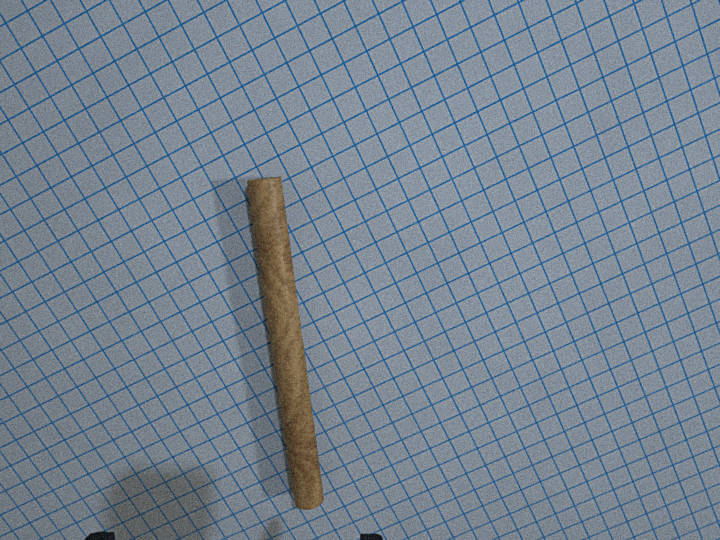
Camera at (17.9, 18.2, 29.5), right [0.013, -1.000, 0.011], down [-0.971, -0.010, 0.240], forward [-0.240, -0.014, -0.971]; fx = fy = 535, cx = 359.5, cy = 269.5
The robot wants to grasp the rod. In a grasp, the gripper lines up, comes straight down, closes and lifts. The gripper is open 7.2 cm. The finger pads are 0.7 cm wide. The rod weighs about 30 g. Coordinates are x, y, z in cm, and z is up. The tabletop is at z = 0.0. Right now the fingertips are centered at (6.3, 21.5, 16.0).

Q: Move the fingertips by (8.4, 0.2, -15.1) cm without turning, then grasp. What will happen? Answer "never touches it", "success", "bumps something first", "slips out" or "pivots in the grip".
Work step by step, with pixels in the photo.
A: Open fingertips: (219, 197) and (355, 199)
Their height above the table: 1.0 cm
Way in: clear.
The fingers overlap it by 0.8 cm from their tips.
Width at the pads: 1.8 cm
Once gripped, the pads press on it about 5° from head-on.
Weight: about 30 g
Center of mass: (288, 351), 8.8 cm horizontally from the middle of where it's gripped
The pads can hold that.
Answer: success
